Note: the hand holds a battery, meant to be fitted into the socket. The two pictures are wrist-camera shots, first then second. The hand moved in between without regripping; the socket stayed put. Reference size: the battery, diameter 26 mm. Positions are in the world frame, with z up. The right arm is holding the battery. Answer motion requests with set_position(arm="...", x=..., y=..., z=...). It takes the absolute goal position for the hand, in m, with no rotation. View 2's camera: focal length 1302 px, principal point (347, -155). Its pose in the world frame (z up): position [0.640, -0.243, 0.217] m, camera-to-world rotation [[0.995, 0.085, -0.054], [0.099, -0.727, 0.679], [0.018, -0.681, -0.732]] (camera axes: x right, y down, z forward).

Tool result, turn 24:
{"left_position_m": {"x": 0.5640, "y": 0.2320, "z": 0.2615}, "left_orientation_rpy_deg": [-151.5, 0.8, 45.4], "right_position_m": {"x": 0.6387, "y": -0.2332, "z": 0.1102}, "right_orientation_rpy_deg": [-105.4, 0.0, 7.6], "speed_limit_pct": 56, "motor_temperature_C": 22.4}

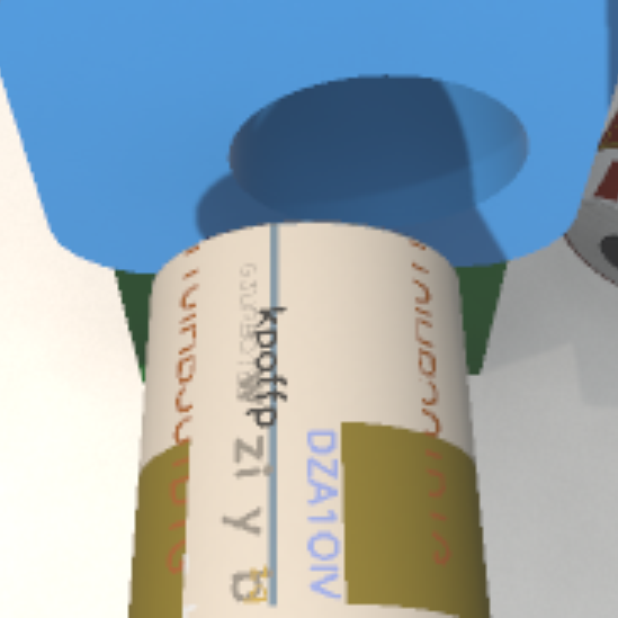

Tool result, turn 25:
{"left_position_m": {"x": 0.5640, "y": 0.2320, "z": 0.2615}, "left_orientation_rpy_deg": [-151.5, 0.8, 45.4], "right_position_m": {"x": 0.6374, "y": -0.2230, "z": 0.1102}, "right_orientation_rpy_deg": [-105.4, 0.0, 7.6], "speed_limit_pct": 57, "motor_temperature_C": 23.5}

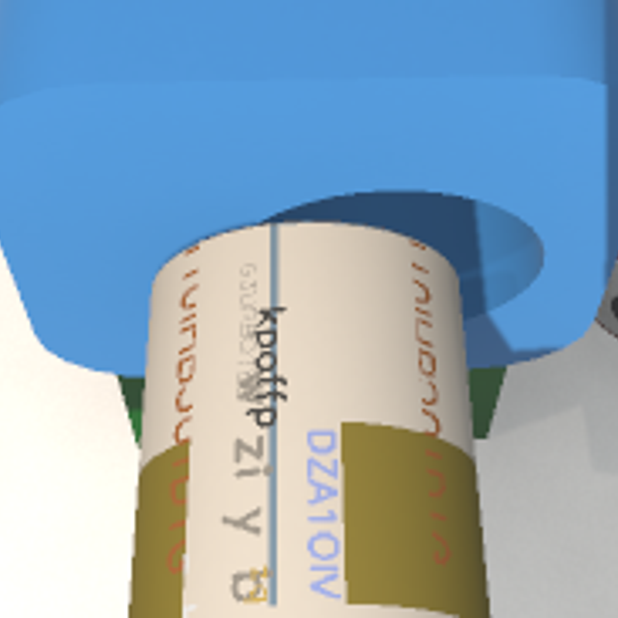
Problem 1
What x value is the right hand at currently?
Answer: 0.6374 m
